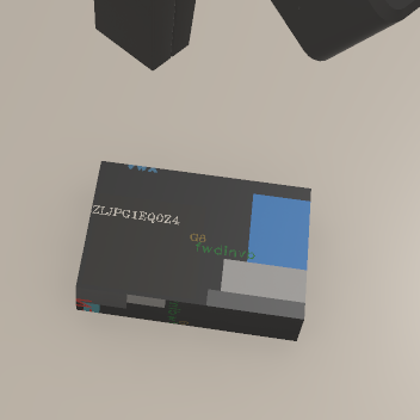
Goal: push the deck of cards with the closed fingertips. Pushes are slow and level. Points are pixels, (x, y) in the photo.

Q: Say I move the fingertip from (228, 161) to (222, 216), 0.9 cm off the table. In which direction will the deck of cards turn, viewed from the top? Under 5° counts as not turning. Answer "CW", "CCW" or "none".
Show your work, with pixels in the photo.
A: In the photo, it goes mostly down.
The center of mass is at (195, 248).
The push's line passes right of the center of mass.
Pushing down, right of the center of mass, turns it clockwise.
Answer: CW
